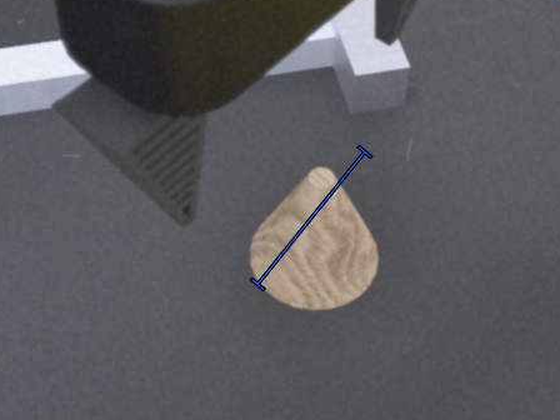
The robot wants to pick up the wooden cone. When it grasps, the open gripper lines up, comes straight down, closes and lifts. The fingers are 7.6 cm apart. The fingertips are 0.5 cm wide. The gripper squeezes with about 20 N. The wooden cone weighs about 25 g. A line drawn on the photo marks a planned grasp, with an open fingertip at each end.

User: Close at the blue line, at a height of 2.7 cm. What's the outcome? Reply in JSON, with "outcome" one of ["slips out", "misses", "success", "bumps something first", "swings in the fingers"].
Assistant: {"outcome": "success"}
